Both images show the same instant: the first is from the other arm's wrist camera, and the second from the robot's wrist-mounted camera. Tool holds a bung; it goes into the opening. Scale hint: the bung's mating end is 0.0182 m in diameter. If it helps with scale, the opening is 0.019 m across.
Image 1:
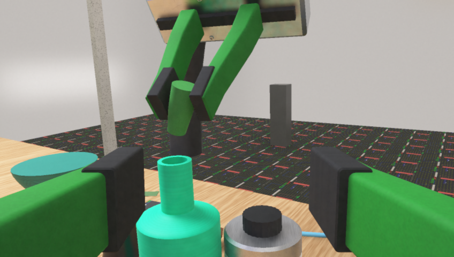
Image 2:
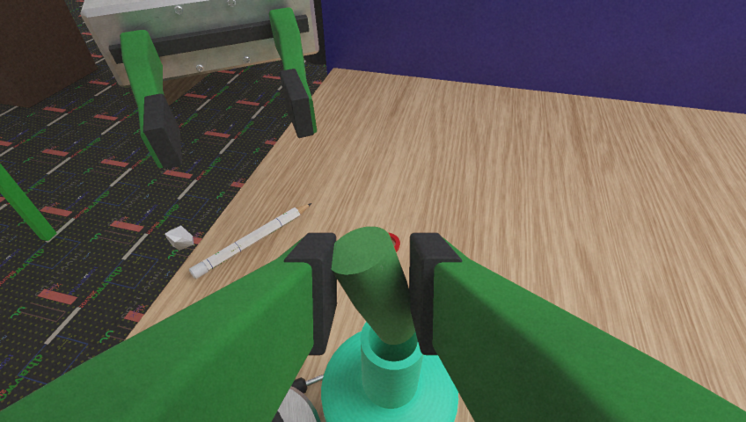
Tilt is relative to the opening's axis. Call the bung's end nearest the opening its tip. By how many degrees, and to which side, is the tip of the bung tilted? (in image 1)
13° to the left
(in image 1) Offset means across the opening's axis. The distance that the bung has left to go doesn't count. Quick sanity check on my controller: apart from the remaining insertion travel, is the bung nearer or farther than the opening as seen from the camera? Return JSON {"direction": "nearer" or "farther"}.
{"direction": "farther"}
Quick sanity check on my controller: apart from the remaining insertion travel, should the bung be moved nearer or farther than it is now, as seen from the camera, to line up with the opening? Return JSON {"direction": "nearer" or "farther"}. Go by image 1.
{"direction": "nearer"}
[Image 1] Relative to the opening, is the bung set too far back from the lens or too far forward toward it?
Too far back from the lens, 6.3 mm.
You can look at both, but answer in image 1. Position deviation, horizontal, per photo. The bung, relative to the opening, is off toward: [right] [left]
Right
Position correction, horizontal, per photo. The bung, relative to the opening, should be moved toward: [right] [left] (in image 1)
Left
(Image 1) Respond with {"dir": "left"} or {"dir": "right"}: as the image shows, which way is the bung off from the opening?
{"dir": "right"}
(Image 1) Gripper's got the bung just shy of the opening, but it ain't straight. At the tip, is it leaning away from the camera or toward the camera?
Away
